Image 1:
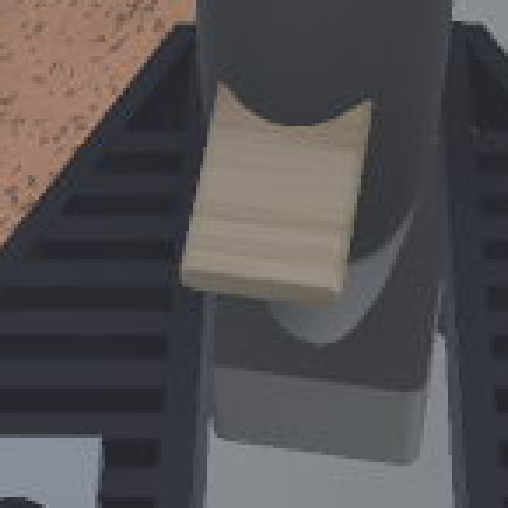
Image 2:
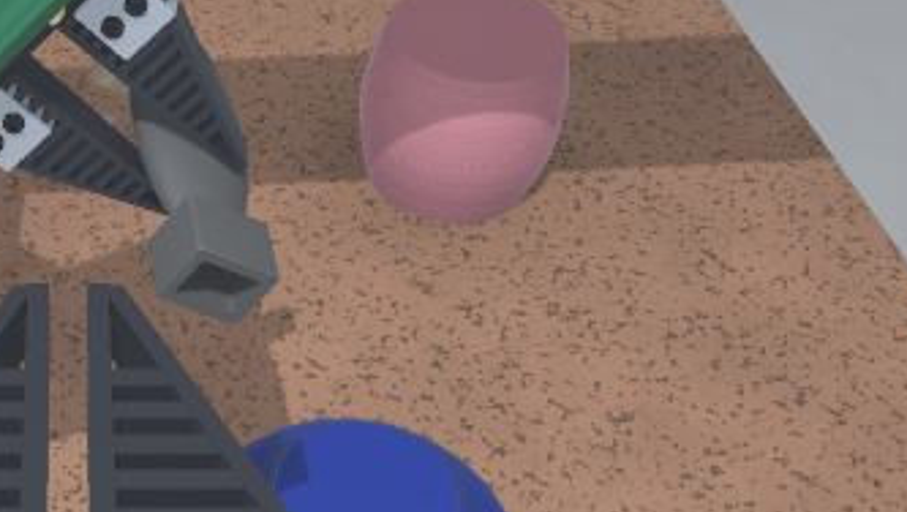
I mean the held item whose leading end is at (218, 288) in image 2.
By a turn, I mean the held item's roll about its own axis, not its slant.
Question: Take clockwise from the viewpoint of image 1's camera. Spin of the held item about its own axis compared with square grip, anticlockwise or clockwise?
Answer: Clockwise
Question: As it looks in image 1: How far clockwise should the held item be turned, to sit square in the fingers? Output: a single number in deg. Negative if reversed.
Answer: -9
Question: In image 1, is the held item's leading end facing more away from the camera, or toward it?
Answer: Away
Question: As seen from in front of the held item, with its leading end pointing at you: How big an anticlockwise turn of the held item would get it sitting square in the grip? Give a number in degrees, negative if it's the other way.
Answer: -9
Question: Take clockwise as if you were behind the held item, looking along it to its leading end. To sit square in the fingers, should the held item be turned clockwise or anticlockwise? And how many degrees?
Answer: Anticlockwise, 9°
